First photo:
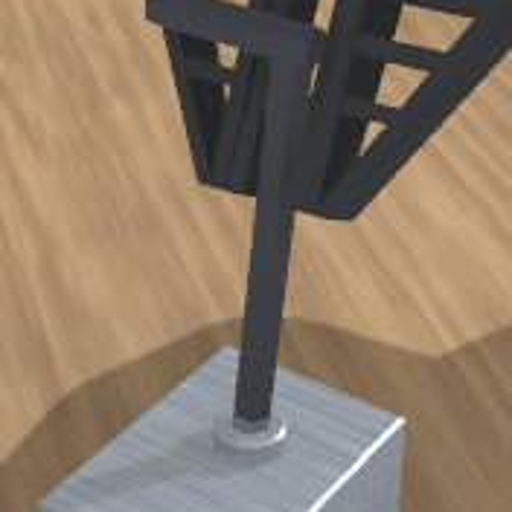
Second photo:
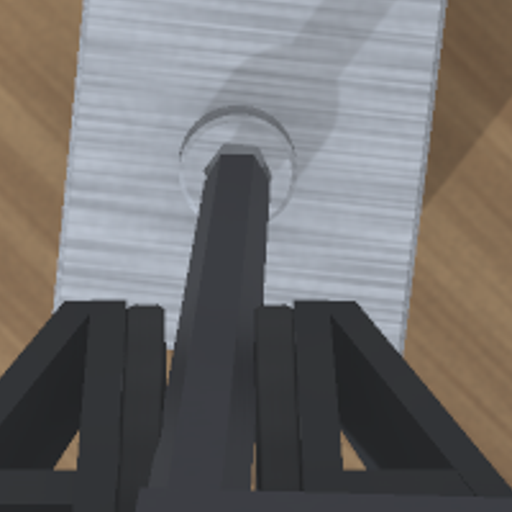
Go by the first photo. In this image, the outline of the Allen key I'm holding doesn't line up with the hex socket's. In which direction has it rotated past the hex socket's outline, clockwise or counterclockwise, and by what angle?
Counterclockwise, 6°.

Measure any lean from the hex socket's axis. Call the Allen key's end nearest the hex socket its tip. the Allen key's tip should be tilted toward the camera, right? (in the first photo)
no

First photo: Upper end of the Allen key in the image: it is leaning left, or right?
right

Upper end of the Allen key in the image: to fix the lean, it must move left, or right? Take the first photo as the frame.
left
